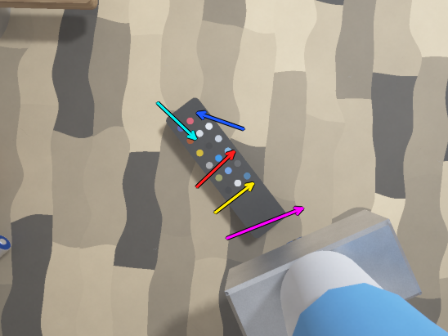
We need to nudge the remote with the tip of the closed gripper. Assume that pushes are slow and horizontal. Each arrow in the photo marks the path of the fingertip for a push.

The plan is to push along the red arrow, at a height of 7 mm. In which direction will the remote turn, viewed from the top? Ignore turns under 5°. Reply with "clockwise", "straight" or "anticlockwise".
clockwise
